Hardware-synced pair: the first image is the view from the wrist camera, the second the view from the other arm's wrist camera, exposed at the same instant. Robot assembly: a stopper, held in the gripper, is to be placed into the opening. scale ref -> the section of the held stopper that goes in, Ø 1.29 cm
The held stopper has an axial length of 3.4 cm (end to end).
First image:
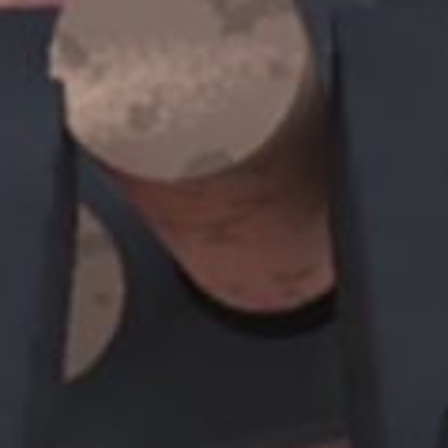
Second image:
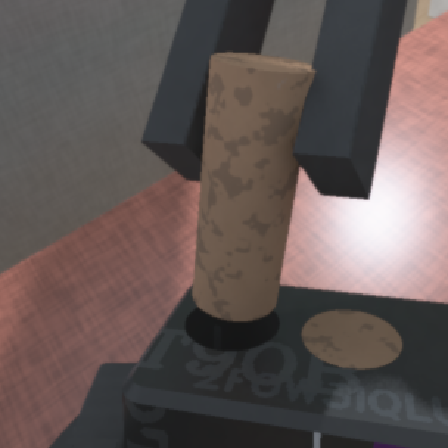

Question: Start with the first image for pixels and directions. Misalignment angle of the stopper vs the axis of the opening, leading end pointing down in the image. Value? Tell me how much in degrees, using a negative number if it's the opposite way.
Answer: +0.7
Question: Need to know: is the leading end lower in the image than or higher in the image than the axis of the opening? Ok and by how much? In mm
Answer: 0 mm
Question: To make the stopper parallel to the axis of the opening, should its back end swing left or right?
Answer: right
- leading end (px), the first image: [267, 218]
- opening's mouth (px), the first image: [274, 235]
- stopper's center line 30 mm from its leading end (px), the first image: [188, 76]
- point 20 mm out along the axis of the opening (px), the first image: [270, 152]
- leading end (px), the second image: [234, 294]
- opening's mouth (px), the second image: [232, 322]
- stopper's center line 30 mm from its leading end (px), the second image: [260, 90]
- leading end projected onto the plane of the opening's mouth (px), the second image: [234, 322]
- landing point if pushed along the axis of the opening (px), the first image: [268, 235]
